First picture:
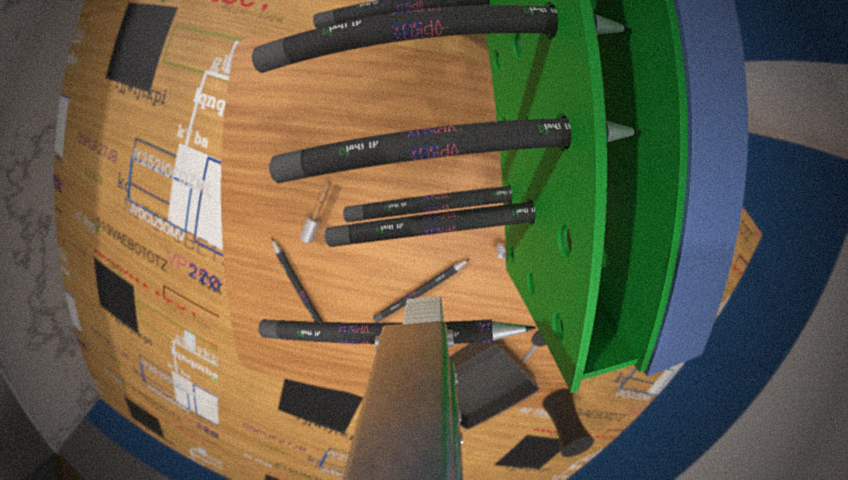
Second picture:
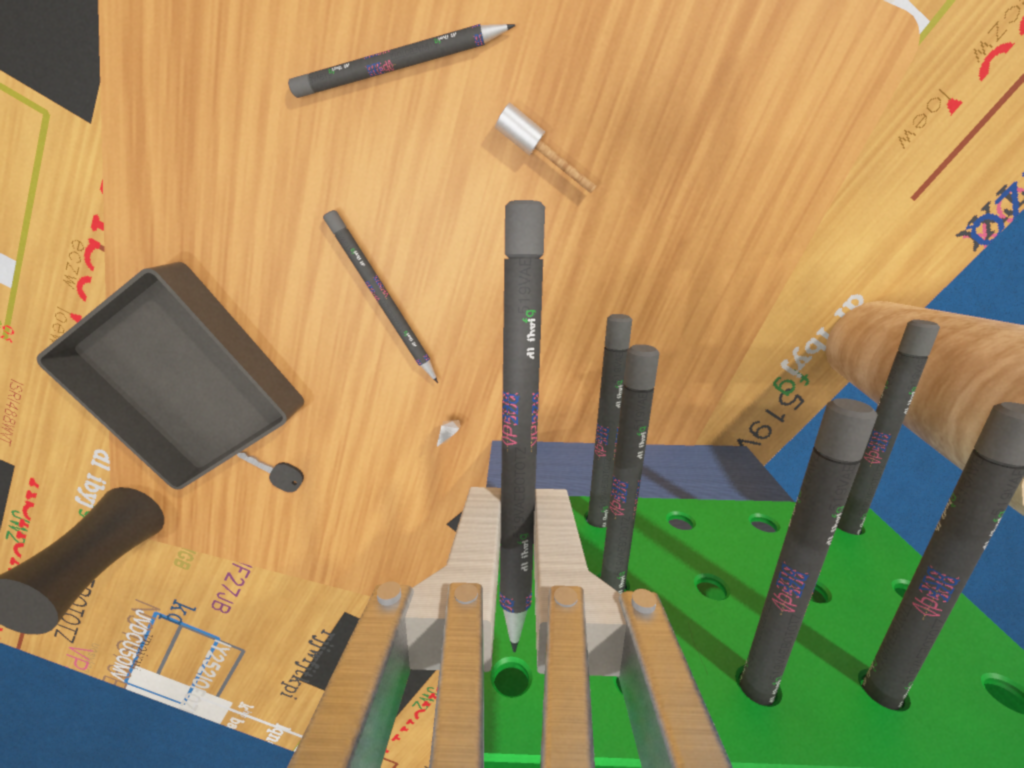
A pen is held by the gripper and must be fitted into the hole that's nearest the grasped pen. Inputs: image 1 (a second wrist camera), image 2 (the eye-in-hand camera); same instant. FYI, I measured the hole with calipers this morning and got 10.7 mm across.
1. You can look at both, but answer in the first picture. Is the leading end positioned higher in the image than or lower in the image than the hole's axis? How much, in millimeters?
higher, 1 mm
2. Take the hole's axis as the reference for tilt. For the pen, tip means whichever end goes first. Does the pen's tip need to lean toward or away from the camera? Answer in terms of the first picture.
It needs to lean away from the camera.
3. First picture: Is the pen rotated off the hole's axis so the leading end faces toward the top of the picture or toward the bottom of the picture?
down
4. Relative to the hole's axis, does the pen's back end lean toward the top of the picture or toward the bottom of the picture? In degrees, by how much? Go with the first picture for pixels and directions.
up, 5°
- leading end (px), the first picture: (535, 327)
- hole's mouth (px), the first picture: (557, 327)
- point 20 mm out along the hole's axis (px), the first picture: (510, 335)
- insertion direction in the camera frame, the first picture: [0.99, -0.12, -0.03]
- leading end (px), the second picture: (514, 651)
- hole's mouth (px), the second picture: (511, 676)
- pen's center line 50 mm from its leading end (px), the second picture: (518, 499)
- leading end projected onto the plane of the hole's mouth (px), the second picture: (513, 671)
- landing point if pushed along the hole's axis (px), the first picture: (556, 323)
